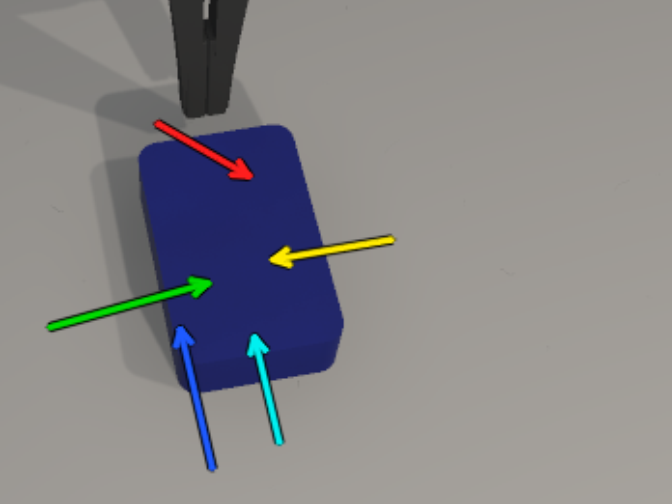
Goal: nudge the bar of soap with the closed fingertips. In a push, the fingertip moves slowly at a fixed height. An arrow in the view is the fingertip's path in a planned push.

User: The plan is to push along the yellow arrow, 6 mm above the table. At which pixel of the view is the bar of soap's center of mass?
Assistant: (236, 255)

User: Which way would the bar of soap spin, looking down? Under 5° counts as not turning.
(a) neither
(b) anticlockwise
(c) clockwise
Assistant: a
